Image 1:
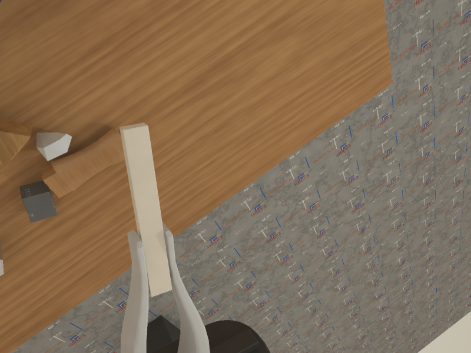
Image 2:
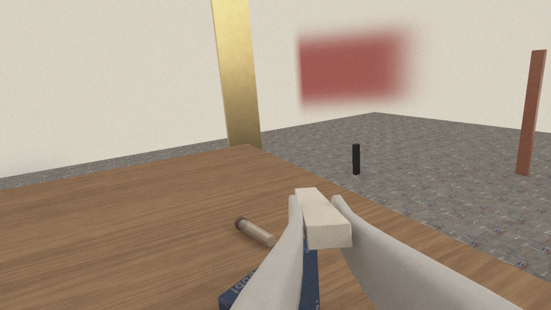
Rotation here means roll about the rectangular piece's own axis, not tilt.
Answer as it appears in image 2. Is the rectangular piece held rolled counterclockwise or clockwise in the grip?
counterclockwise
